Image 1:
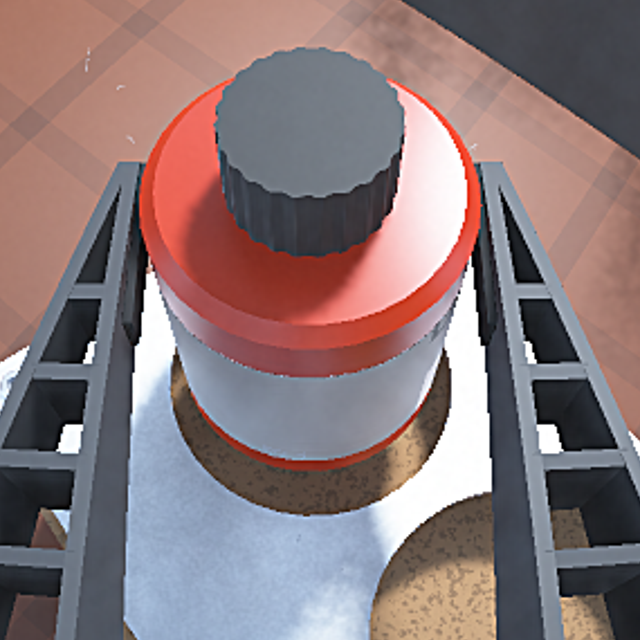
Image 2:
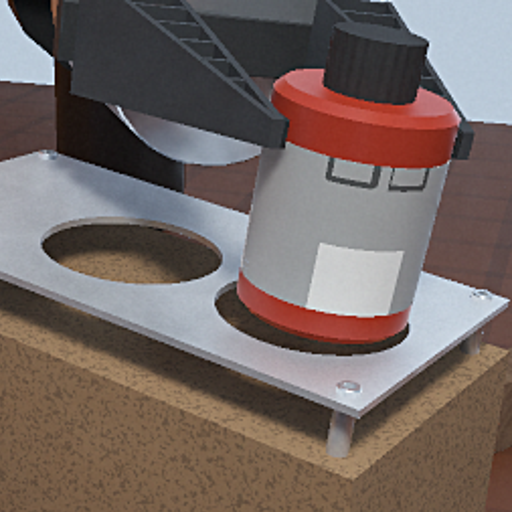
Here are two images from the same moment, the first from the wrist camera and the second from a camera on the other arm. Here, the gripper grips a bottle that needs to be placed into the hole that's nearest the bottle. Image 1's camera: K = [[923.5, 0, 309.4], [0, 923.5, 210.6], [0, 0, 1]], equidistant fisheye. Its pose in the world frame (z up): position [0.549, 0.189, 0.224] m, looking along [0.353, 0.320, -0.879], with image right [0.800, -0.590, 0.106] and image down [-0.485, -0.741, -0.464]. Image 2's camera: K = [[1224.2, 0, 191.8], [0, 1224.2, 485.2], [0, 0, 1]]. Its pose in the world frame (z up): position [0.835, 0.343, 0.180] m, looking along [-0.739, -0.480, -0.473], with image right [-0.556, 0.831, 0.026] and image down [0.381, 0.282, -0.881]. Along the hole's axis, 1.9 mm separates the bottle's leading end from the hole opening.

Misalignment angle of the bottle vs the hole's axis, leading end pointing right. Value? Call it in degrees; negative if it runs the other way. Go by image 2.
-2

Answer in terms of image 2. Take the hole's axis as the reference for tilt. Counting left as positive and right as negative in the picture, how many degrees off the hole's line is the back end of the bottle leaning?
-2°

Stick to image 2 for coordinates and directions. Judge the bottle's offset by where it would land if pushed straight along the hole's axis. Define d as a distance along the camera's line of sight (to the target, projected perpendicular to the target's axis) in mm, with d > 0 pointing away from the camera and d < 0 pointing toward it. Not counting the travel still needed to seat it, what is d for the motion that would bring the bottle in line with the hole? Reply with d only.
2.6

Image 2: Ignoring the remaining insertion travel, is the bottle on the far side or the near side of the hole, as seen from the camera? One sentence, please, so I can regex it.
It is on the near side.

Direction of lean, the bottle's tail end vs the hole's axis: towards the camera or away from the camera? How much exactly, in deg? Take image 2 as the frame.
away, 1°

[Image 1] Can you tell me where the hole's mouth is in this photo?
(312, 378)

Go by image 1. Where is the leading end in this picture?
(309, 355)

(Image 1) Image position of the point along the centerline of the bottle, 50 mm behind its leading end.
(309, 184)

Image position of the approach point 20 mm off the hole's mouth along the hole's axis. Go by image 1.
(319, 326)

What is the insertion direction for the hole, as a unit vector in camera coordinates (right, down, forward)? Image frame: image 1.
[-0.05, 0.54, 0.84]

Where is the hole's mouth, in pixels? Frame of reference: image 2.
(311, 312)

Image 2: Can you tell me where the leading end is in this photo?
(320, 310)

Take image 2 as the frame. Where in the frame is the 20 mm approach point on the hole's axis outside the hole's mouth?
(325, 231)

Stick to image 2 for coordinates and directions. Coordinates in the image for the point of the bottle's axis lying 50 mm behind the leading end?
(368, 94)

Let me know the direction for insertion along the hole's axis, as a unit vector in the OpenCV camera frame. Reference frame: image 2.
[-0.11, 0.85, 0.52]

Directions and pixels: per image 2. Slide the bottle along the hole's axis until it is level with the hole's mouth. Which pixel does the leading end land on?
(319, 317)

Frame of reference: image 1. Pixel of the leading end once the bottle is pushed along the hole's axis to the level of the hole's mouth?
(309, 360)
